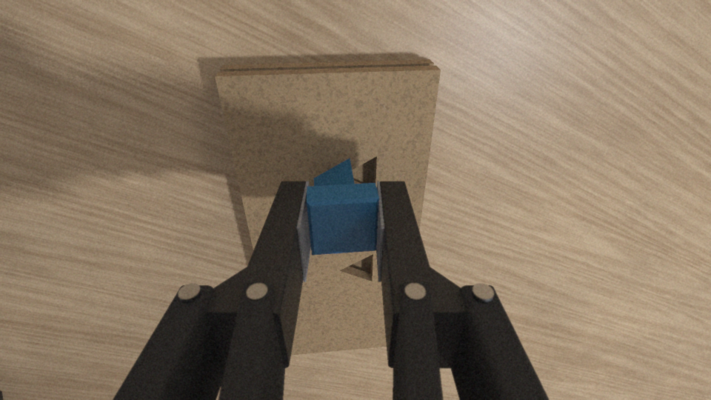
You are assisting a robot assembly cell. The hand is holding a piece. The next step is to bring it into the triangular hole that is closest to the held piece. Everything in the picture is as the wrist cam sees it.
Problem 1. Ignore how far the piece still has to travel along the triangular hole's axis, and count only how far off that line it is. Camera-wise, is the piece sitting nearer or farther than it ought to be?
nearer
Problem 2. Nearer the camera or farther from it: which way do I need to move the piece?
Farther from it.
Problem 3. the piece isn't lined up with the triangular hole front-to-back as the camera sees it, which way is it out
forward, toward the camera
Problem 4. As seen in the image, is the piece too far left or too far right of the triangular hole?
Too far left
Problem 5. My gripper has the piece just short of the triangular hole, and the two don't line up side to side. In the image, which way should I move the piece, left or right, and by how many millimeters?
Right, 10 mm
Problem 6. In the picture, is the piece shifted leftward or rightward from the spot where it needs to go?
It's shifted leftward.
